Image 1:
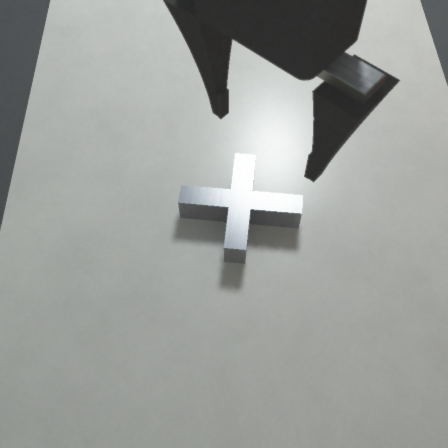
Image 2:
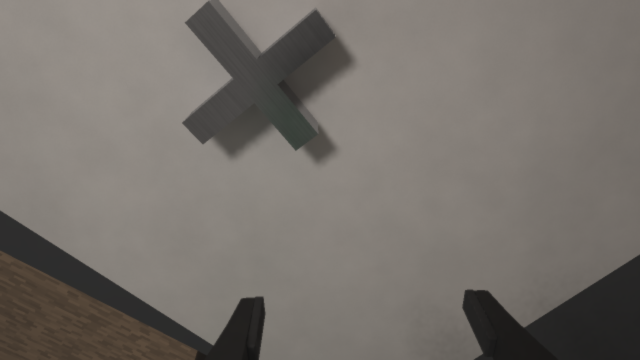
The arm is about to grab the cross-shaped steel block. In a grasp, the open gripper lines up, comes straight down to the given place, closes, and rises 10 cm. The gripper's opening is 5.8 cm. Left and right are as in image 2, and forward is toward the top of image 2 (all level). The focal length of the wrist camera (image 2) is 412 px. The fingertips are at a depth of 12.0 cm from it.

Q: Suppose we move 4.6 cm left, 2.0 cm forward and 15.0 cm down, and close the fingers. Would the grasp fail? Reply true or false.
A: true
